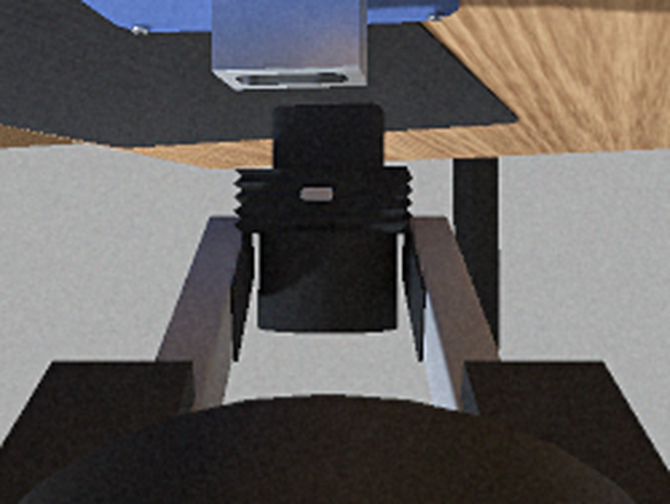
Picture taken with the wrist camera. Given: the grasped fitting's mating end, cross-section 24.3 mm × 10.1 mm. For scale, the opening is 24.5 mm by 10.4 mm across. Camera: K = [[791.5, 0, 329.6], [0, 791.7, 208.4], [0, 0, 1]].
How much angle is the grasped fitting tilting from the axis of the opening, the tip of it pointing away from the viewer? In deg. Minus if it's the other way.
0
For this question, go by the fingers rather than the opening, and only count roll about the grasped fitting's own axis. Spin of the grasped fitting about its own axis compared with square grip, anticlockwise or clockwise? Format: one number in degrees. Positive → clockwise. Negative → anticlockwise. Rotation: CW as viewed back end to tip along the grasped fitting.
-9
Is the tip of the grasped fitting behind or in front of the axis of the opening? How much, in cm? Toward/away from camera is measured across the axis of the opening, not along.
Can't tell exactly from this view: somewhere between 1.10 cm in front and 0.00 cm. I'd look again from closer, or from another side.
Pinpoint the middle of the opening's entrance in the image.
[292, 79]
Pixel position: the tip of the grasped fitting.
[328, 108]
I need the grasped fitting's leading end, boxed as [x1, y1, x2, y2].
[274, 103, 381, 113]
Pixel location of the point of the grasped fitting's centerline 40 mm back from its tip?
[327, 292]
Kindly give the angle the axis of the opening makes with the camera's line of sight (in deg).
77°
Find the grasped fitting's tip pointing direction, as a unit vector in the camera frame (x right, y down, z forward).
[0.00, -1.00, 0.06]
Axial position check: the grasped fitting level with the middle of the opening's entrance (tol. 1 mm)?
No
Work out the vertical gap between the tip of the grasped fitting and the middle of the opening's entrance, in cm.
0.67 cm
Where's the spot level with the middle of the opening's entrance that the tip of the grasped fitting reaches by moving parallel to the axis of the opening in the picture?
[328, 78]
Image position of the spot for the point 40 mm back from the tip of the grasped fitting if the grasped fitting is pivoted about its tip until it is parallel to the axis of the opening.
[327, 292]
